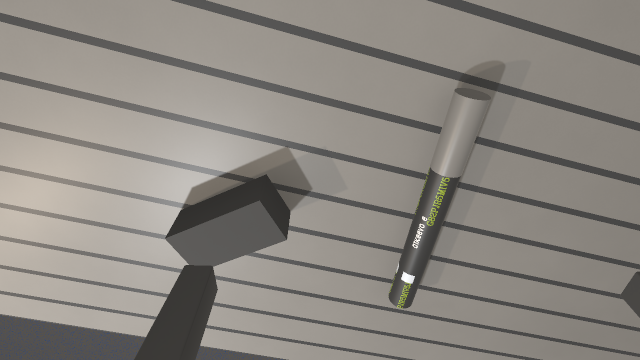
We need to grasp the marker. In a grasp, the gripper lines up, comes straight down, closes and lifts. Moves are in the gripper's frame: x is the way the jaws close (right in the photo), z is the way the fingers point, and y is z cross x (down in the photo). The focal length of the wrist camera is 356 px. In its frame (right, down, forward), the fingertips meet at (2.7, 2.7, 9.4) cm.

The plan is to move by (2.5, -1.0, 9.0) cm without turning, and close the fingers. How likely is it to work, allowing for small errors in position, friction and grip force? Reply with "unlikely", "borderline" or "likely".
borderline
